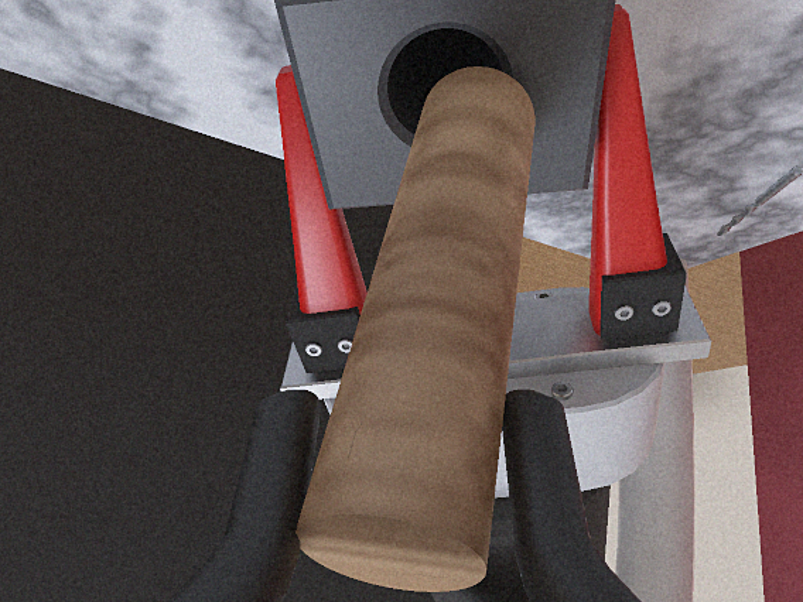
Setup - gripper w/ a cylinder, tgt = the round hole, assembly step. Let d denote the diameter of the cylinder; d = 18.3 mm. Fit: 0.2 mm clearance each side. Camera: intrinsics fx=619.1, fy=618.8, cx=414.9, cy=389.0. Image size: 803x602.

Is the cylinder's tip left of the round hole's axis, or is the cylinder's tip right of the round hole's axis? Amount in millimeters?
4.9 mm right
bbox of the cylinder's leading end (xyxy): [422, 67, 534, 172]
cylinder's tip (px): (477, 123)
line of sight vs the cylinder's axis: 31 degrees
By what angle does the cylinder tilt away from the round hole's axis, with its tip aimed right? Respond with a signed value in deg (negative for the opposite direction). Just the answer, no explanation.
9
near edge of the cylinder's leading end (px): (475, 66)
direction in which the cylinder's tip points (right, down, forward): [0.17, -0.80, 0.57]
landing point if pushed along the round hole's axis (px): (477, 117)
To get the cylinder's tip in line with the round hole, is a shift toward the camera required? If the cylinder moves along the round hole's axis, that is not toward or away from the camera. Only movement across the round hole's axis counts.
yes
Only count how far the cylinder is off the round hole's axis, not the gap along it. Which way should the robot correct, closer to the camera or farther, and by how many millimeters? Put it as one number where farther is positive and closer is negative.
-4.5 mm
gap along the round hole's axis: 1.6 mm
